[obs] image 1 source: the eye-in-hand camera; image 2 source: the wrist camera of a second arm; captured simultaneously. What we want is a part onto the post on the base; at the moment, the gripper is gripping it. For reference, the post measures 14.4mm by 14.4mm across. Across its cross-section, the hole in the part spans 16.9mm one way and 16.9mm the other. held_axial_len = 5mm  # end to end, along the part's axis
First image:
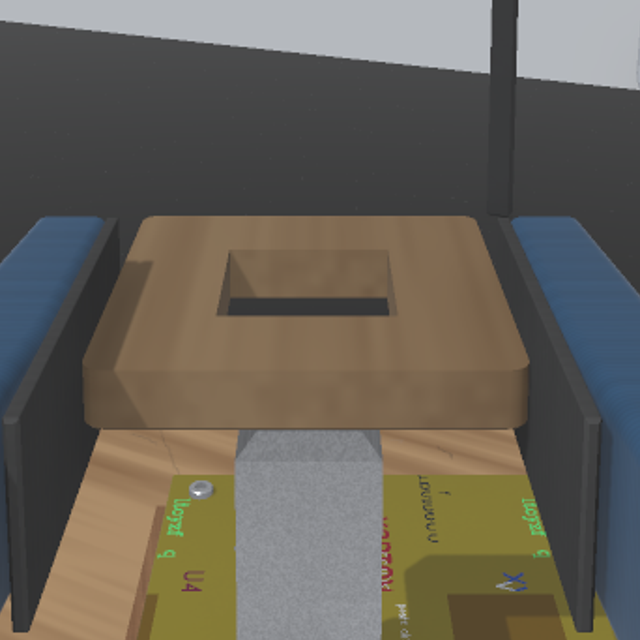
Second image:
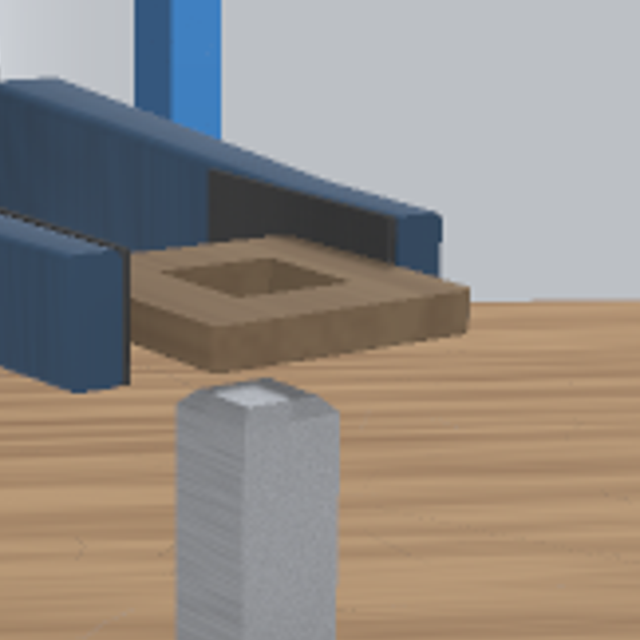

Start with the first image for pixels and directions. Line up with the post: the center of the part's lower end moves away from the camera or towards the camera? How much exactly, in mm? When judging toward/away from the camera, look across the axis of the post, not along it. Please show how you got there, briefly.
The first image: lower end at (307, 332), post at (309, 405)
The second image: lower end at (254, 321), post at (258, 391)
Let g be the gap along the axis, d the offset away from the first image's camera, and s the offset to the right in the first image
s ≈ -0.1 mm
In the first image it looks 6.9 mm out along the axis: 0.88 g + 0.47 d = 6.9
In the second image it looks 8.5 mm out along the axis: 0.97 g - 0.2 d - 0.15 s = 8.5
Solving: g = 8.5 mm, d = -1.2 mm
Answer: Away, 1.2 mm
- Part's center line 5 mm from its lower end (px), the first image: (307, 285)
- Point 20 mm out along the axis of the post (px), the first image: (309, 218)
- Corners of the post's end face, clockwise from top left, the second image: (198, 388), (267, 377), (317, 395), (248, 407)
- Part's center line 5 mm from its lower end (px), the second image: (254, 280)
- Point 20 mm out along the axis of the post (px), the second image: (259, 228)
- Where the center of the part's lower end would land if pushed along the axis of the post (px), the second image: (253, 389)
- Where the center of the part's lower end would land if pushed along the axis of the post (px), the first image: (308, 410)
